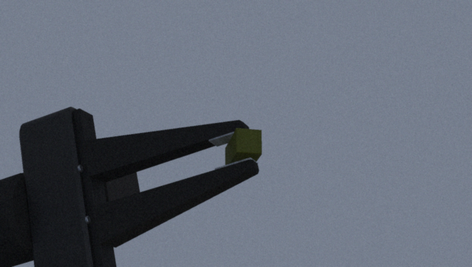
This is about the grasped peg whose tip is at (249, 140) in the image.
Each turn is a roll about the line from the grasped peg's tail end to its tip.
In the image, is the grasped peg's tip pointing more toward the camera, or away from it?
Toward
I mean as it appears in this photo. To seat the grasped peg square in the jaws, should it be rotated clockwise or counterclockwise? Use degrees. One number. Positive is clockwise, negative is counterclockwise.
-12
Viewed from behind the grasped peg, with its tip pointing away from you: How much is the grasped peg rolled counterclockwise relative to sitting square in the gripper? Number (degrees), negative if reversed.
12
